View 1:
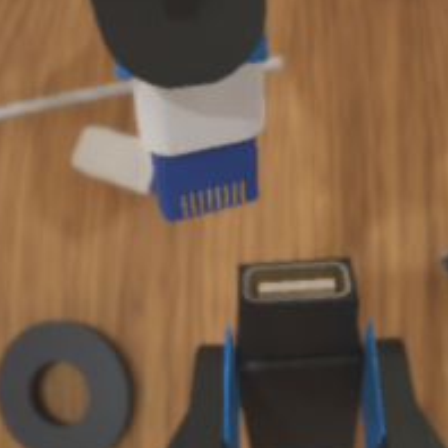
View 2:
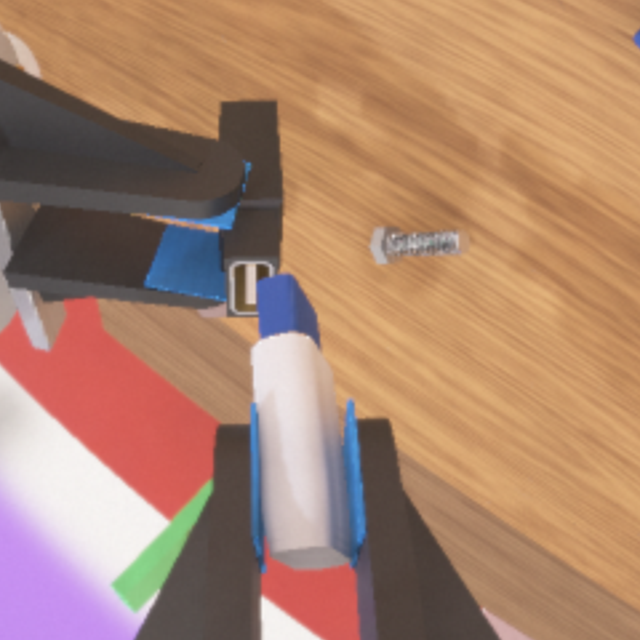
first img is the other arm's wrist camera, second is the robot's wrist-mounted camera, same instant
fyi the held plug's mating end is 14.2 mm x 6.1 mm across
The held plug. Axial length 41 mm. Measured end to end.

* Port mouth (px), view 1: (296, 281)
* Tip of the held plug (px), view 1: (208, 201)
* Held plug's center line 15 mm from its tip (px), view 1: (200, 106)
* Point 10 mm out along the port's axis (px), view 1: (295, 229)
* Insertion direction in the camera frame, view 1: [0.04, 0.81, 0.59]
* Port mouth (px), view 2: (251, 289)
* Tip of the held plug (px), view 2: (287, 299)
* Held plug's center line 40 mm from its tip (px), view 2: (311, 551)
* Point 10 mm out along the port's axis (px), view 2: (252, 334)
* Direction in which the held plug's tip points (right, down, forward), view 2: [-0.06, -0.79, 0.61]
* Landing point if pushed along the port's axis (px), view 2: (284, 244)
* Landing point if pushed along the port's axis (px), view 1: (217, 261)
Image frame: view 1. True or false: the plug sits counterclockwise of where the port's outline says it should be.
True.
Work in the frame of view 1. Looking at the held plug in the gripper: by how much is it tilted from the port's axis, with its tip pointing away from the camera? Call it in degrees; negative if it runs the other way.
-2
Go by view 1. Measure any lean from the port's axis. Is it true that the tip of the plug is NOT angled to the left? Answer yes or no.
no
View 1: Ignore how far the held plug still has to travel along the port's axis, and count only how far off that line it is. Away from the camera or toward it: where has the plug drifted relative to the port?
Away from it
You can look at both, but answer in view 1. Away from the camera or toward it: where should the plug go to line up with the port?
Toward it
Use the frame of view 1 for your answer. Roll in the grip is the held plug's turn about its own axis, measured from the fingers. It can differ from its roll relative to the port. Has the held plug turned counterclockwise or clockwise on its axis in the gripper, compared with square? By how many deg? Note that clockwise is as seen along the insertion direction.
Counterclockwise, 18°
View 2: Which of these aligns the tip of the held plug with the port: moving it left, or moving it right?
Left
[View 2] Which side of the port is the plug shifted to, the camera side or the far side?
The camera side, 11.9 mm.
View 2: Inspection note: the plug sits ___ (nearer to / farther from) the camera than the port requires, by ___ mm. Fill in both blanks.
Nearer to, 11.9 mm
